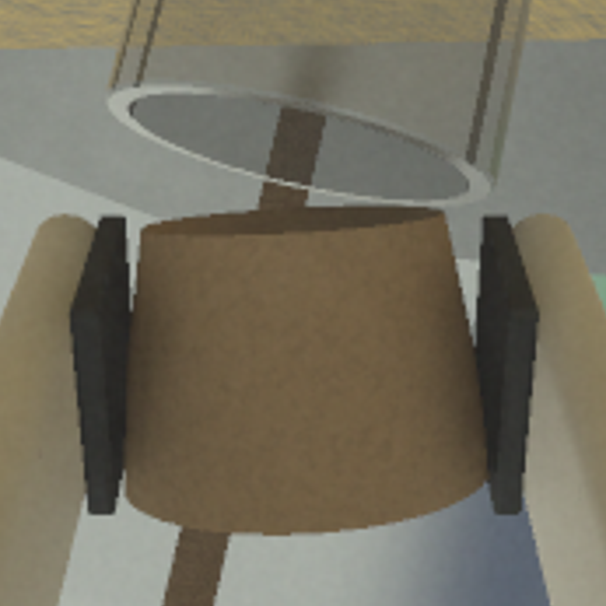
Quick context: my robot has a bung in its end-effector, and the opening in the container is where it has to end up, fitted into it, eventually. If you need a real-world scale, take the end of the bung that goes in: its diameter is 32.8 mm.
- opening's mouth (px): [297, 151]
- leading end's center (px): [293, 218]
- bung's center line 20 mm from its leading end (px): [304, 428]
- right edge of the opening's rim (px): [467, 191]
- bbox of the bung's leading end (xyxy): [141, 205, 444, 235]
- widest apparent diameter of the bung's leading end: 304 px
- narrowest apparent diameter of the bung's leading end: 25 px
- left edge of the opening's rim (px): [128, 112]
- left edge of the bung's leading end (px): [142, 227]
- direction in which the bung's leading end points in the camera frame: [-0.05, -1.00, -0.01]
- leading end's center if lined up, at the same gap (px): [282, 215]
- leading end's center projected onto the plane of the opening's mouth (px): [307, 155]
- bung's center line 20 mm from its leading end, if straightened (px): [244, 429]
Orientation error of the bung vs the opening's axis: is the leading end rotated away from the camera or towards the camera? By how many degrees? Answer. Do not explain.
towards, 14°
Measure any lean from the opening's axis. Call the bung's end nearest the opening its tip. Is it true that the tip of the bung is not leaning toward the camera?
No
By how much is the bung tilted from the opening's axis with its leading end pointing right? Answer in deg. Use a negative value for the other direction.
-16
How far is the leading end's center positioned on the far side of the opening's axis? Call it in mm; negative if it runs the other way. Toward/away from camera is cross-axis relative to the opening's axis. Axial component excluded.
0.4
